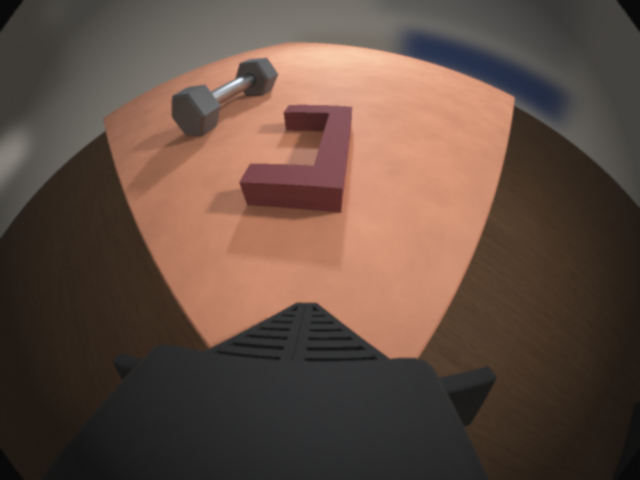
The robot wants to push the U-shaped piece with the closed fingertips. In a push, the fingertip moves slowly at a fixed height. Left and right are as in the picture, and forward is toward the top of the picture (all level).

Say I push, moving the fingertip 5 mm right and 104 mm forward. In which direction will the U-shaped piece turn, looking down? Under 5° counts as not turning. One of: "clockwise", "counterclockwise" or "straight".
straight

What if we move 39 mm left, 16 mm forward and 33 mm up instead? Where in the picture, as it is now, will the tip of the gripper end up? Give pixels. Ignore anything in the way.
(213, 241)
